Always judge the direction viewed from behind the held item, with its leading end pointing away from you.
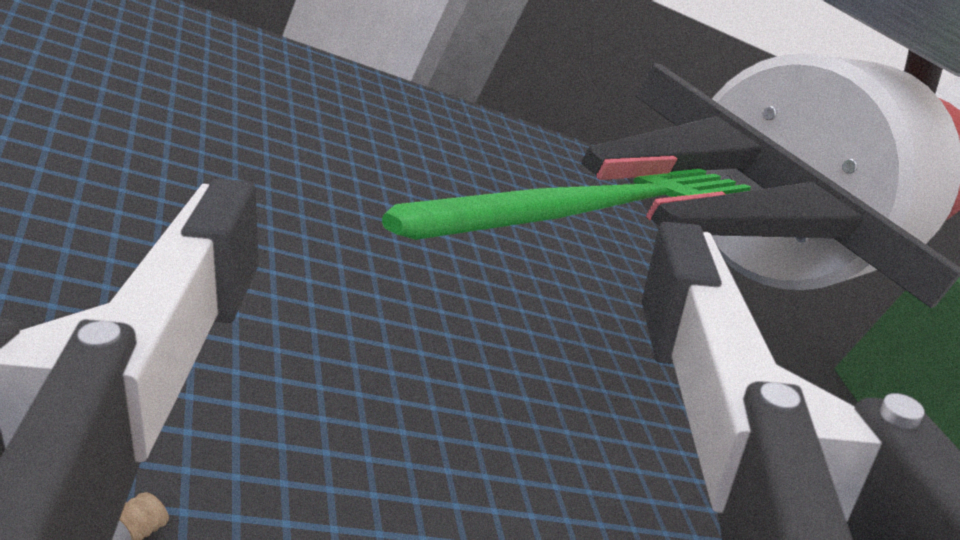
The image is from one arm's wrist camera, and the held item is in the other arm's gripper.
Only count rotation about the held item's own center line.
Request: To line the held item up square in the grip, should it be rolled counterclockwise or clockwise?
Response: Counterclockwise
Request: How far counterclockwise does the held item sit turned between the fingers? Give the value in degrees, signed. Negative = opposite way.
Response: -16
